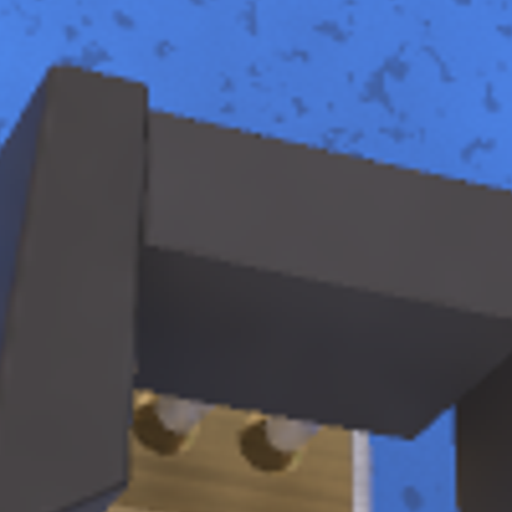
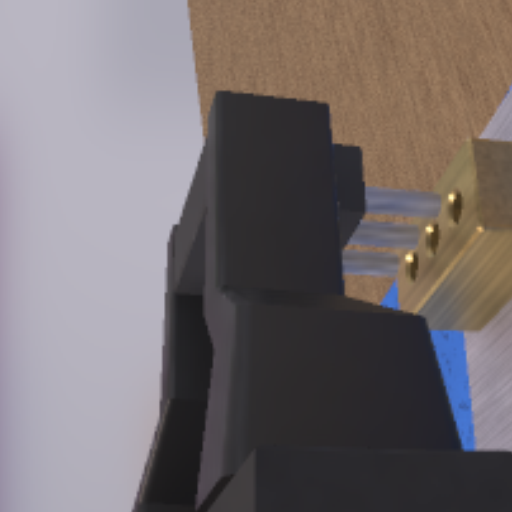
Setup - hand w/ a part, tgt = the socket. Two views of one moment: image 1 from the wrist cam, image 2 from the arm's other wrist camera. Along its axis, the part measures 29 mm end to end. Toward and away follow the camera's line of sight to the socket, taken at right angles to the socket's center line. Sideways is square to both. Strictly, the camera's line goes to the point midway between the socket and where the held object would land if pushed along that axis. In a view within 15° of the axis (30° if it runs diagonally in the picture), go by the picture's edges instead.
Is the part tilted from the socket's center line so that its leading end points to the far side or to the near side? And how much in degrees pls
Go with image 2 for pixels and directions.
0°
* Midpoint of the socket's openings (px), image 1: (163, 424)
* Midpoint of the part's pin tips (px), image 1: (177, 411)
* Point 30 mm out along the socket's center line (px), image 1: (339, 224)
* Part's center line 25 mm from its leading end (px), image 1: (324, 246)
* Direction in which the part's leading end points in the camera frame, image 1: [-0.39, 0.61, 0.69]
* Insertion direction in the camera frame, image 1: [-0.39, 0.61, 0.69]
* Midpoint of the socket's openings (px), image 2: (432, 238)
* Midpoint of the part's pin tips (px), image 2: (415, 236)
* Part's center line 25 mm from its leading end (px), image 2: (219, 219)
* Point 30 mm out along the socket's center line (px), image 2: (198, 217)
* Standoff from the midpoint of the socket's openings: 2 mm
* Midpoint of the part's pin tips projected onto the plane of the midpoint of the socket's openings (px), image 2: (432, 238)
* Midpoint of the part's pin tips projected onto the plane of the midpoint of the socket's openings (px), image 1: (165, 424)
